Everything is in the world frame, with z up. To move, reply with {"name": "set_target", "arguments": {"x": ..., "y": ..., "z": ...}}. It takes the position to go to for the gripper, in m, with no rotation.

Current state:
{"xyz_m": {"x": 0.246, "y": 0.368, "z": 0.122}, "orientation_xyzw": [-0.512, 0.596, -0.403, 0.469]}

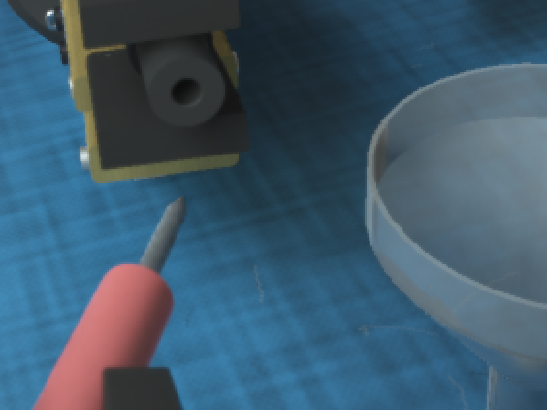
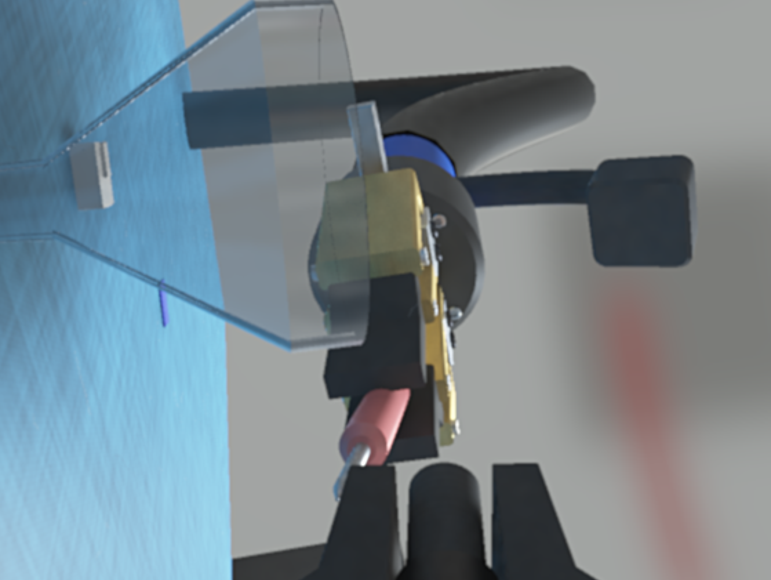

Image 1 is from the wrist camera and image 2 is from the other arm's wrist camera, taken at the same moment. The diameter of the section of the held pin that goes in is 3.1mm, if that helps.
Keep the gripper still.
{"name": "set_target", "arguments": {"x": 0.246, "y": 0.368, "z": 0.122}}
